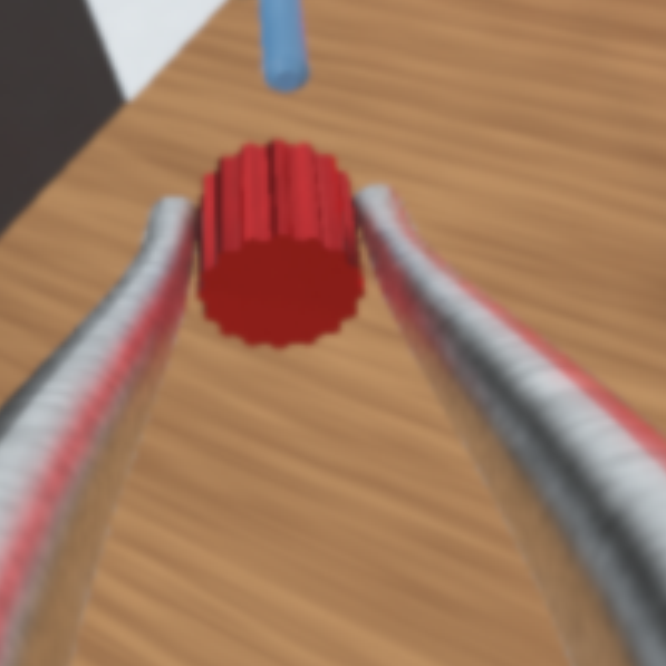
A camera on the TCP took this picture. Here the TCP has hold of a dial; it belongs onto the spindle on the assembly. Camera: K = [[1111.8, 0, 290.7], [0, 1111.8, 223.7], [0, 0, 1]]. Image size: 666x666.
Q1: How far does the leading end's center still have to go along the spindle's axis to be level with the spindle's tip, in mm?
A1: 15.1 mm

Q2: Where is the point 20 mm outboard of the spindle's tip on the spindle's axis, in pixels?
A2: [296, 180]

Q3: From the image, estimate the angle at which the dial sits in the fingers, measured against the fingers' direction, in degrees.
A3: 26

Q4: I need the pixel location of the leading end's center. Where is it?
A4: [276, 198]

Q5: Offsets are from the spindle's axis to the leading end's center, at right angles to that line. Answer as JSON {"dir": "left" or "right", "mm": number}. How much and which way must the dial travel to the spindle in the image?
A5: {"dir": "right", "mm": 2.7}

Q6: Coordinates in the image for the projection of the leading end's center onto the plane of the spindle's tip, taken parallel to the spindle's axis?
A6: [270, 124]

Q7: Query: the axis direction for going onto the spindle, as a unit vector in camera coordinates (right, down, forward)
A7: [-0.06, -0.69, 0.73]

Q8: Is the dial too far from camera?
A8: Yes

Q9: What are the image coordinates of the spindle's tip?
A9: [287, 81]

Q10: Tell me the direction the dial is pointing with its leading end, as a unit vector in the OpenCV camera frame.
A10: [-0.05, -0.69, 0.73]
